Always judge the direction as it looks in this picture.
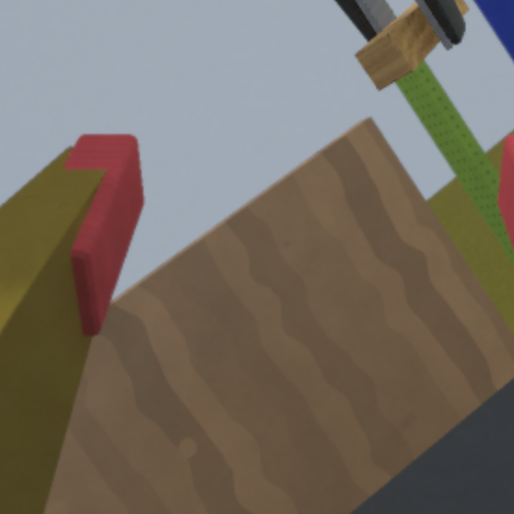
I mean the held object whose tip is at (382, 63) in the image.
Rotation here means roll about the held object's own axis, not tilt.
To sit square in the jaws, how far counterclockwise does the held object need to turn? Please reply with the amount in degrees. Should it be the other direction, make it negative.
-4

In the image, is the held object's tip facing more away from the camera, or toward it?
toward
